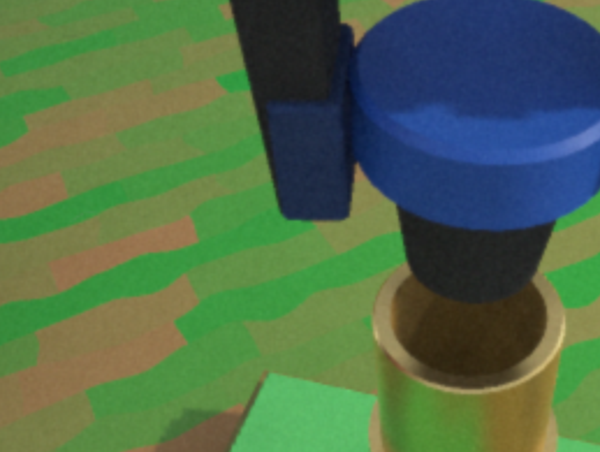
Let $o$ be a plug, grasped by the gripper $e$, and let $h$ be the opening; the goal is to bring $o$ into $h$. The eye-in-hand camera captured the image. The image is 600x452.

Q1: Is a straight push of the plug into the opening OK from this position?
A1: Yes. It's lined up and straight, so push it straight in.
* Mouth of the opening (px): (468, 312)
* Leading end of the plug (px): (472, 251)
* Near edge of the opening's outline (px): (465, 376)
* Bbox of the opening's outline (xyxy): [390, 256, 547, 375]
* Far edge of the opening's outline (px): (471, 256)
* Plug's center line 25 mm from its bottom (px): (487, 98)
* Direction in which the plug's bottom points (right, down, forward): [-0.04, 0.67, 0.74]
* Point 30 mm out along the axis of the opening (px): (476, 146)
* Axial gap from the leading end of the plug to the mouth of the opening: 12.3 mm
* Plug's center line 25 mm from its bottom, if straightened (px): (480, 93)
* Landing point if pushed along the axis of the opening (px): (469, 311)
